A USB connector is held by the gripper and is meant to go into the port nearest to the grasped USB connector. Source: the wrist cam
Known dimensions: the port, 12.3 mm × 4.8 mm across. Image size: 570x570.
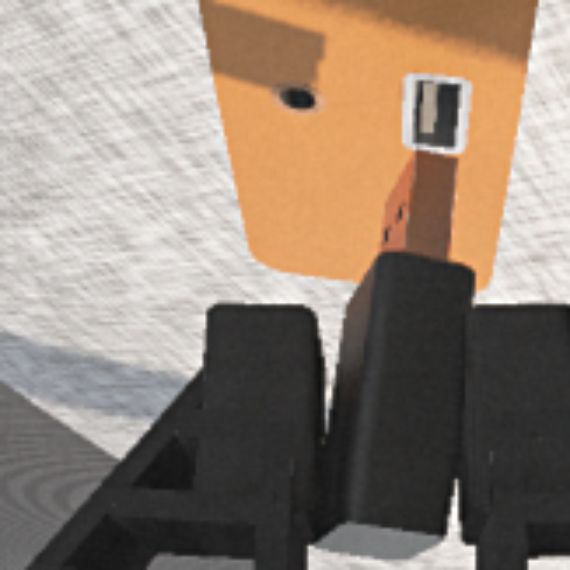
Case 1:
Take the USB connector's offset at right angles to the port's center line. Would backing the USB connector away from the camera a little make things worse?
No
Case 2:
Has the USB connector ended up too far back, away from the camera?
No
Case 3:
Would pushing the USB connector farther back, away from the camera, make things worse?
No
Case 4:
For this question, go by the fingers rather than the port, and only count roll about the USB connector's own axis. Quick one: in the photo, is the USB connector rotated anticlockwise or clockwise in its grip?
It's rotated clockwise in its grip.
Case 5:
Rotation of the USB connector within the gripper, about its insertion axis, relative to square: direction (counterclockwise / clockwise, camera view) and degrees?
clockwise, 14°
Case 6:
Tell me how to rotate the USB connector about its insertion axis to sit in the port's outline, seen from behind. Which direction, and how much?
Counterclockwise, 14 degrees
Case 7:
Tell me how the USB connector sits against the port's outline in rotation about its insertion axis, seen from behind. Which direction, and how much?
Clockwise, 14 degrees
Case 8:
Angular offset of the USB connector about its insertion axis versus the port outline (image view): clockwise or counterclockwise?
clockwise
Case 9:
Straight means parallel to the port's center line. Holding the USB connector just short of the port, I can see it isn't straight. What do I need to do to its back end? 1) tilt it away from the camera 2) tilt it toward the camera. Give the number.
2
